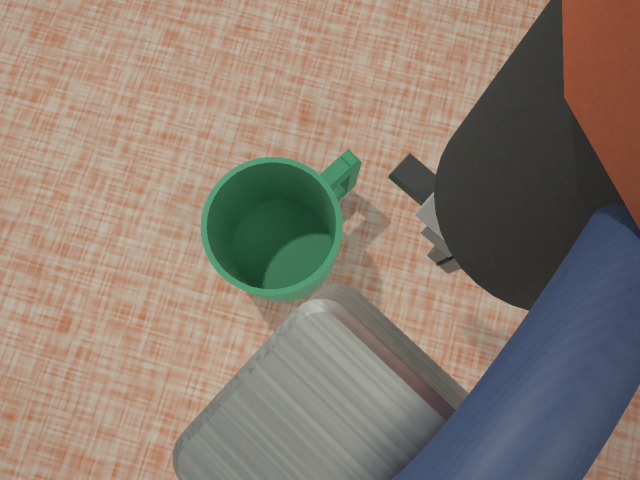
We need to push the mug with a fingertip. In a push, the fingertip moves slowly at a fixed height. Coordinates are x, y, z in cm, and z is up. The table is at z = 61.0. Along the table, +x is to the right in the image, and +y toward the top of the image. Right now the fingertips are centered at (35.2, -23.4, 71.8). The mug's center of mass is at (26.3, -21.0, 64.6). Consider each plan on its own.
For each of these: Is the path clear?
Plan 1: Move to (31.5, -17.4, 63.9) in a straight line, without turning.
No
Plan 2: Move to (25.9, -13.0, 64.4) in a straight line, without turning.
No
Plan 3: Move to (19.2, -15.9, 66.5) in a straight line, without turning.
No
